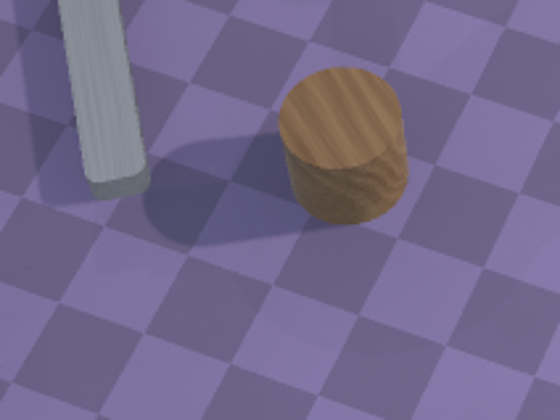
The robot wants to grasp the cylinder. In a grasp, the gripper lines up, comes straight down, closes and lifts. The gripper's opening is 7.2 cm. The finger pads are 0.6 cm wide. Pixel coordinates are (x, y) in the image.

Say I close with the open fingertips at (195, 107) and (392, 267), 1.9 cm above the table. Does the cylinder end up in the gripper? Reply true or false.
false
